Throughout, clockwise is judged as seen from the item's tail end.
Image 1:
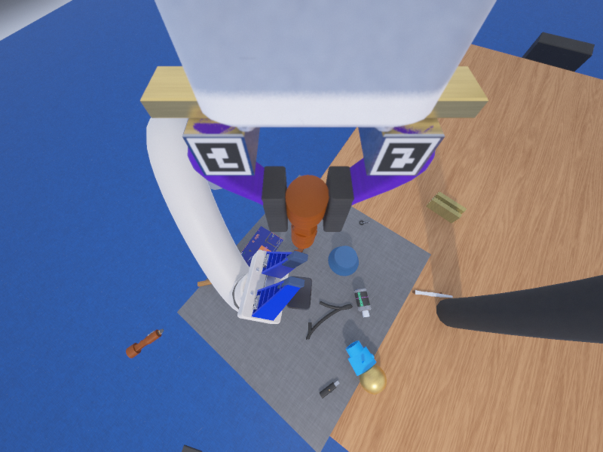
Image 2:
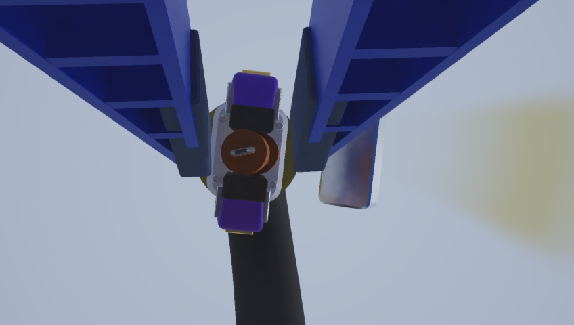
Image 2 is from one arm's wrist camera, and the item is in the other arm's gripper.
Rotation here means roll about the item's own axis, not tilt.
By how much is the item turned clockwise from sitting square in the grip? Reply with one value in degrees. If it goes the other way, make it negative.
18
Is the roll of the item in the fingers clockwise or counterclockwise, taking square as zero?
Clockwise
